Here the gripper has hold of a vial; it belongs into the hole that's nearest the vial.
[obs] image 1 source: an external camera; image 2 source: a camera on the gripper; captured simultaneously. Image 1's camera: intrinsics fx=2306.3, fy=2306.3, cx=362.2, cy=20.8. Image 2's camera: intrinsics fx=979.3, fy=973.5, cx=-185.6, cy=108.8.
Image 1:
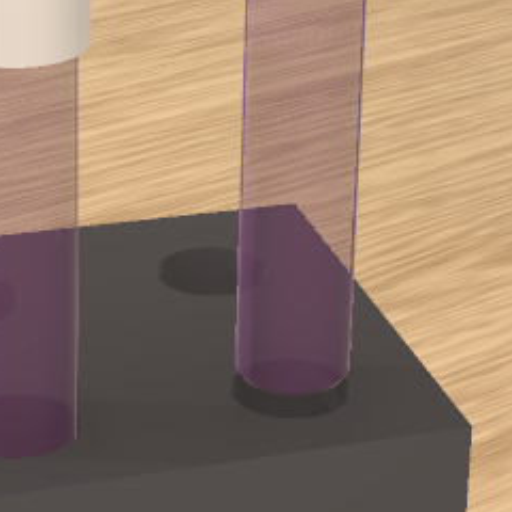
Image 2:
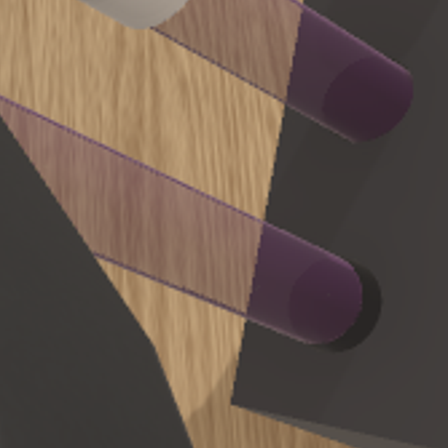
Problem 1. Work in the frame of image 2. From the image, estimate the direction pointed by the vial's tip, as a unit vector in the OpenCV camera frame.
[0.84, 0.36, 0.42]

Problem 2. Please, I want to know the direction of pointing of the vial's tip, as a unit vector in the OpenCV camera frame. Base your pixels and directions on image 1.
[-0.04, 0.94, 0.34]

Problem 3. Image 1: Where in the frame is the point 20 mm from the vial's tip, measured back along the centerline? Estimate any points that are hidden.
(297, 229)

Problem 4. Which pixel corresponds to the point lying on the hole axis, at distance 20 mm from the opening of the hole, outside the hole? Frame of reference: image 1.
(295, 248)

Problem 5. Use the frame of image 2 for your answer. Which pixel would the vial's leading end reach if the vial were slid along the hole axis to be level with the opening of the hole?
(331, 304)

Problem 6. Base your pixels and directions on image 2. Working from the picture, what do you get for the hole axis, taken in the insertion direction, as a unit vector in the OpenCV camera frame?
[0.84, 0.36, 0.42]

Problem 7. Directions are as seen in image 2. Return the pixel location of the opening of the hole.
(333, 303)

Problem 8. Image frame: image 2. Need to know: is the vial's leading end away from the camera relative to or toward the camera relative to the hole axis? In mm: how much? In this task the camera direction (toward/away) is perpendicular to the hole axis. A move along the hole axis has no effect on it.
away, 0.2 mm

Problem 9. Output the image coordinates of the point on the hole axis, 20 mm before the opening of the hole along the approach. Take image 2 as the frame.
(252, 268)

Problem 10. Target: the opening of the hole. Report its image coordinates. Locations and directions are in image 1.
(290, 388)

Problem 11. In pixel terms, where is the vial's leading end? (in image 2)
(321, 299)

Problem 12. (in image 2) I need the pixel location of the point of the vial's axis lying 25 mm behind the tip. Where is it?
(217, 253)

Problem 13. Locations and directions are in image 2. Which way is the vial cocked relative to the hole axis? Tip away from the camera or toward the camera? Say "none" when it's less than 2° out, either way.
none

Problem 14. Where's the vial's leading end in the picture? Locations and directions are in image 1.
(292, 370)

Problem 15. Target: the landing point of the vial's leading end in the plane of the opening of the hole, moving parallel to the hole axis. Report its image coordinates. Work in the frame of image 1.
(291, 389)
